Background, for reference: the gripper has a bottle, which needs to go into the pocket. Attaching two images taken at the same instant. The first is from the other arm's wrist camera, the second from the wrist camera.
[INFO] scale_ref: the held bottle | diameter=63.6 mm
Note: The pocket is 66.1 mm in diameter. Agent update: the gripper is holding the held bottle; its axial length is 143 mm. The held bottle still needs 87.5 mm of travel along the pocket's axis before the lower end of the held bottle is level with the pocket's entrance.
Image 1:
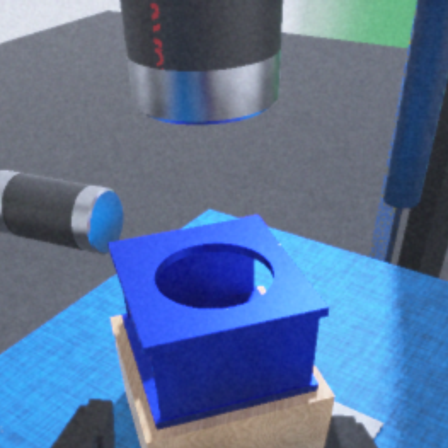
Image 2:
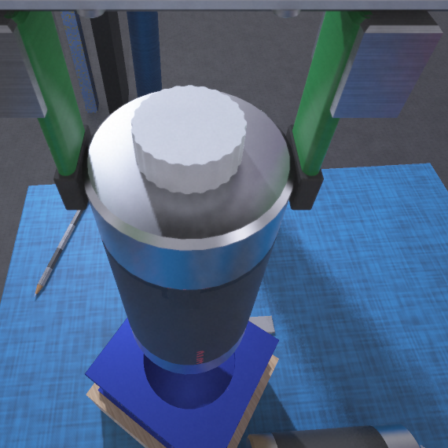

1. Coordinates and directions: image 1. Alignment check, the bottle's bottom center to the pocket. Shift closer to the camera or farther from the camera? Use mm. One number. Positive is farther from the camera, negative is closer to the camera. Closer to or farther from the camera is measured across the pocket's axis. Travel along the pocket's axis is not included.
-0.3

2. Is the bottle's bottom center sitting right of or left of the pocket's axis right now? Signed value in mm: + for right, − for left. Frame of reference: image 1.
-0.5
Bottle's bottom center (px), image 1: [205, 100]
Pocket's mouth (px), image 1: [214, 273]
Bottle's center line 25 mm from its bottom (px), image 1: [203, 32]
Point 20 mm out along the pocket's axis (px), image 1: [212, 240]
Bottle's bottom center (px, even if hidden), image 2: [188, 311]
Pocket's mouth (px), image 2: [189, 355]
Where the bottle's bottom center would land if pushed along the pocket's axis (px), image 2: [188, 355]
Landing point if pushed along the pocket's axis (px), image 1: [213, 273]
